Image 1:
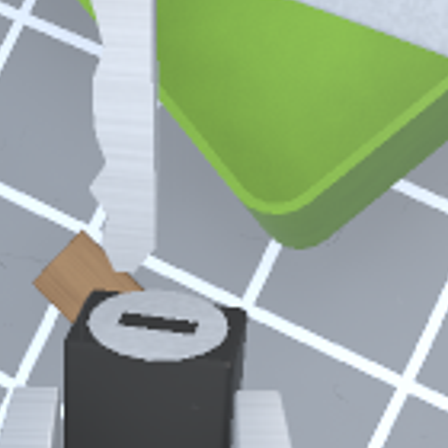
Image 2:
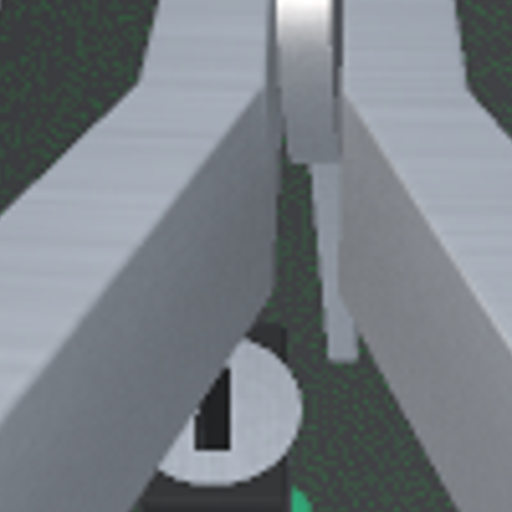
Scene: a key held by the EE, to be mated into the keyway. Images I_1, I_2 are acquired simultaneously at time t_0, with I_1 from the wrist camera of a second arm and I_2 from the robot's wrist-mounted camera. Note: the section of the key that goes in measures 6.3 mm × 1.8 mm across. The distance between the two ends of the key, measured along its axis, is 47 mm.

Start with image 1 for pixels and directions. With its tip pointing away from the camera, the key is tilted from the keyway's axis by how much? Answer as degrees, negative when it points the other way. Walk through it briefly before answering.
Tip at (126,267)
20 mm back along its center line: (120,70)
If it were straight, that would be at (132,66)
The difference has a component of 3.1 px closer to the camera
At about 3.47 px/mm, that's 3.1 / 3.47 = 0.9 mm
Its tail end leans asin(0.9 / 20) = 3° that way, so its tip points farther from the camera
=> 3
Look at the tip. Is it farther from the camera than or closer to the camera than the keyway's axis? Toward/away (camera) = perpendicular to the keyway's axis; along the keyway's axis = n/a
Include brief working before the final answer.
Image 1: tip at (126,267), keyway at (158,323)
Image 2: tip at (345,346), keyway at (213,408)
Let g be the gap along the axis, d the offset away from image 1's camera, and s the offset to the right in image 1
s ≈ -3.1 mm
In image 1 it looks 5.2 mm out along the axis: 0.87 g + 0.5 d + 0.01 s = 5.2
In image 2 it looks 9.7 mm across the axis (right is positive): 1.0 d + 0.1 s = 9.7
Solving: g = 0.3 mm, d = 10.0 mm
=> Farther
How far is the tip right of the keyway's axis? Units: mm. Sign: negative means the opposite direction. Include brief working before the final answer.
Tip at (126,267), keyway at (158,323)
Gap along the axis ≈ 0.2 mm
Pushed straight in, it lands at (126,269)
Its miss has a component of 34.0 px left
Scale that way ≈ 10.91 px/mm
Offset = 34.0 / 10.91 = 3.1 mm
=> -3.1
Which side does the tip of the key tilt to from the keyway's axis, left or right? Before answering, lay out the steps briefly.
Tip at (126,267)
20 mm back along its center line: (120,70)
If it were straight, that would be at (132,66)
The difference has a component of 12.1 px left
At about 11.3 px/mm, that's 12.1 / 11.3 = 1.1 mm
Its tail end leans asin(1.1 / 20) = 3° that way, so its tip points right
=> Right
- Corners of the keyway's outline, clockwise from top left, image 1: (123,312), (199,322), (194,335), (116,325)
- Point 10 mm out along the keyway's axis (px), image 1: (163,220)
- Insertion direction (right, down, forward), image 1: [-0.03, 0.91, 0.41]
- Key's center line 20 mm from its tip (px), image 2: (331,178)
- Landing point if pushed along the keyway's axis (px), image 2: (345,348)
